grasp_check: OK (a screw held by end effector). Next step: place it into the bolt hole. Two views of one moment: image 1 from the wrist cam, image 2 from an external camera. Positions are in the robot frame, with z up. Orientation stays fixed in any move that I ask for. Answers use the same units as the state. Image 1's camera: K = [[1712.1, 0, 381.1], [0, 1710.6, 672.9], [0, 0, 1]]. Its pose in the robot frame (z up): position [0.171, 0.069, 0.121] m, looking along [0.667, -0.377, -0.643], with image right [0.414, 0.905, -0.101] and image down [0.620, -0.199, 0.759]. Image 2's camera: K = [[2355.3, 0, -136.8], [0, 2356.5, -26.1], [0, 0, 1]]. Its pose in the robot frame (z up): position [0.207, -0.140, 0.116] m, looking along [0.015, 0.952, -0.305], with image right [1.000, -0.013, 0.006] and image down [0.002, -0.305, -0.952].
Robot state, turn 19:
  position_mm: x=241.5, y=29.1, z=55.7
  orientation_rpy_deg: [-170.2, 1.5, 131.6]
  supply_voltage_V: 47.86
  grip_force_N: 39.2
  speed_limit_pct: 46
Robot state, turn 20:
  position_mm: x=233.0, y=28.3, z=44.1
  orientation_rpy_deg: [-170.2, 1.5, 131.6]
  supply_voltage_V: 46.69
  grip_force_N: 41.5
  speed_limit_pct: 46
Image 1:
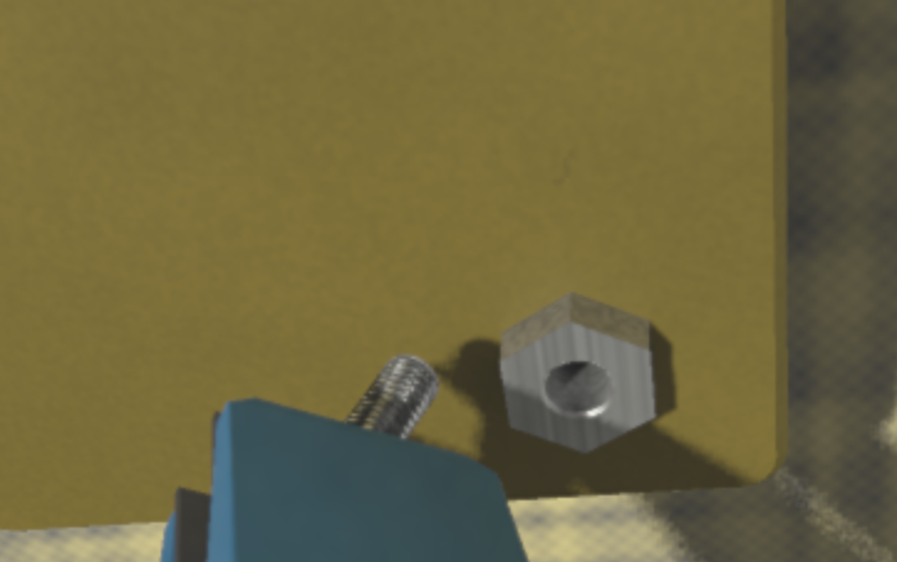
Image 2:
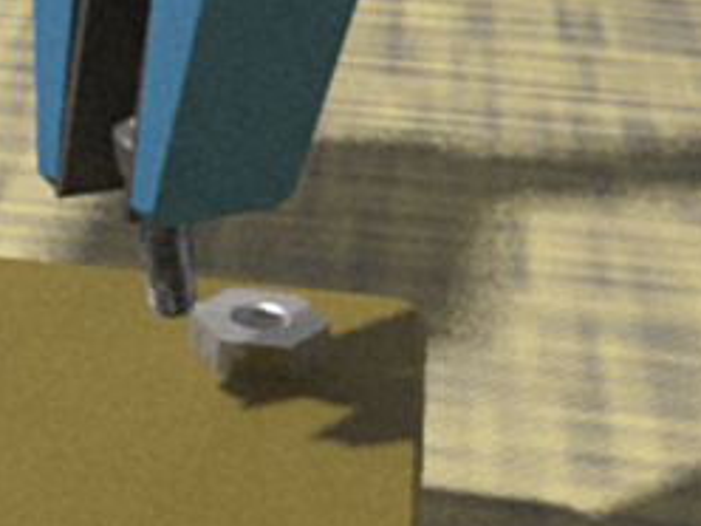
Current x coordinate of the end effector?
233.0 mm
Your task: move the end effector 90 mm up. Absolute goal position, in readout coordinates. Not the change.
x=233.0, y=28.3, z=134.1
